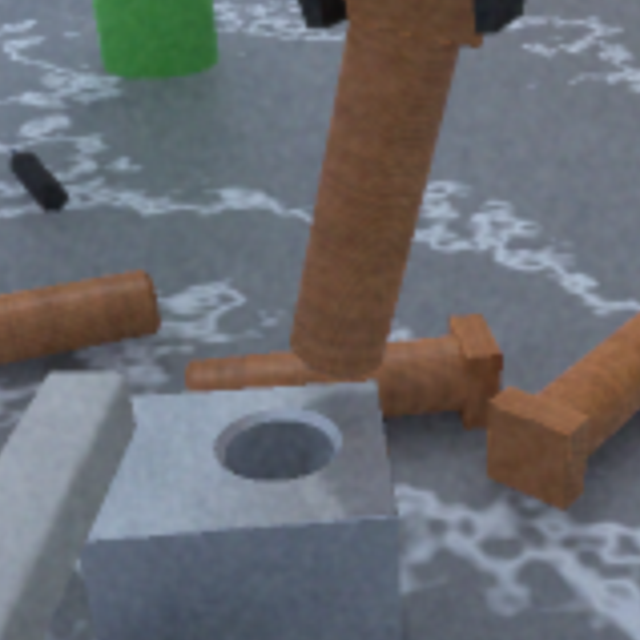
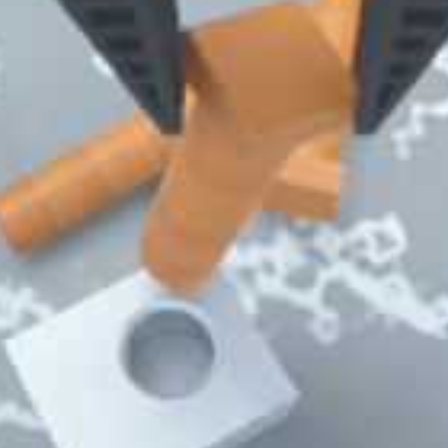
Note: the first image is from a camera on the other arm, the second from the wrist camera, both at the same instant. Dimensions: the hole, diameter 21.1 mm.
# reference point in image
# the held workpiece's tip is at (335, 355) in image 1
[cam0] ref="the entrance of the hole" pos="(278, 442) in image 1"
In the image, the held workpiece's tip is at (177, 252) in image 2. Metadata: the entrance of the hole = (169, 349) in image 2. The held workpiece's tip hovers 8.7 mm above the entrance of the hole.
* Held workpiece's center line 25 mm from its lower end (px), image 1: (358, 247)
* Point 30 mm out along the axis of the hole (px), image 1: (266, 304)
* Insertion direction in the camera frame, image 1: [0.01, 0.85, 0.53]
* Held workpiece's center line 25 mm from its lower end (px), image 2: (201, 208)
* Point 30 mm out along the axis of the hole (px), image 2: (163, 315)
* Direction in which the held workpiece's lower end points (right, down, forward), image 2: [-0.29, 0.49, 0.82]
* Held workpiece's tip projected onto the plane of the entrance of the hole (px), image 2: (178, 264)
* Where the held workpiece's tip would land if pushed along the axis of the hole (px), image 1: (337, 391)
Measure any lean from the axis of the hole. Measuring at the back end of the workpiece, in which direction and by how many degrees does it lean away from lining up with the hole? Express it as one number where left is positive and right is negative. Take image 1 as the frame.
-12.5°
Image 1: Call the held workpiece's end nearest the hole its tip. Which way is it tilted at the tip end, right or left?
left
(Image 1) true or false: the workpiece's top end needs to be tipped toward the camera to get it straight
false
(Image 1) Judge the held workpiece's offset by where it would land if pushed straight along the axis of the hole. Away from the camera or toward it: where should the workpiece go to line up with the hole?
Toward it
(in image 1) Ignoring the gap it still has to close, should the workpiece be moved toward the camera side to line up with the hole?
Yes
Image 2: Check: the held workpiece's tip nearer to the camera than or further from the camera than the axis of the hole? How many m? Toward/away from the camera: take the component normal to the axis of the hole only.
0.021 m further
